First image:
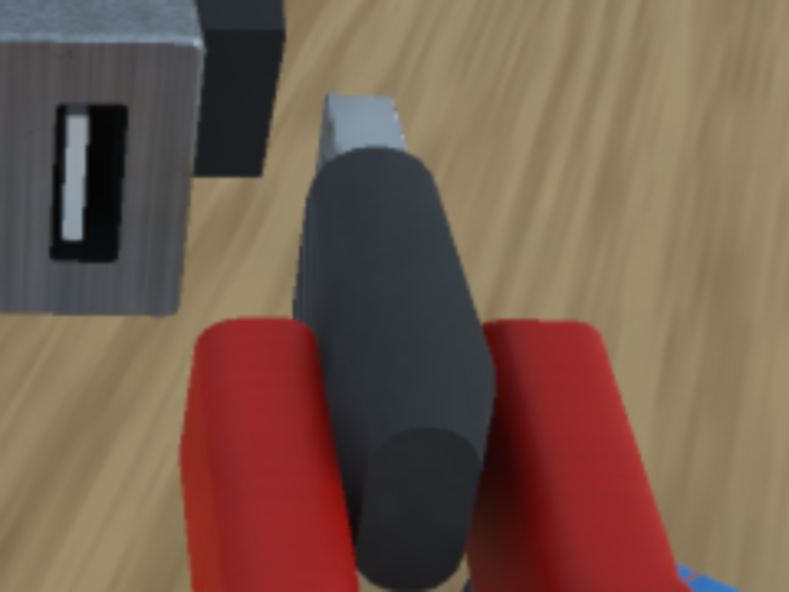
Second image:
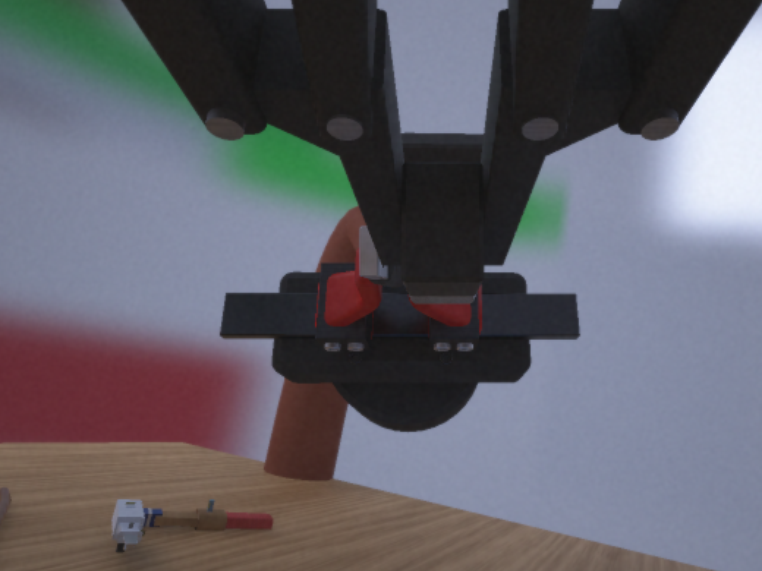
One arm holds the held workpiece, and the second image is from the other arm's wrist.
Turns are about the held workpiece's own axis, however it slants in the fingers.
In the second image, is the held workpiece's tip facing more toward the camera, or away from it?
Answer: Toward

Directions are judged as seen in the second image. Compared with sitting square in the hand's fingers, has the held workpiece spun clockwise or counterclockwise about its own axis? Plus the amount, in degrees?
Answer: Counterclockwise, 0.4°
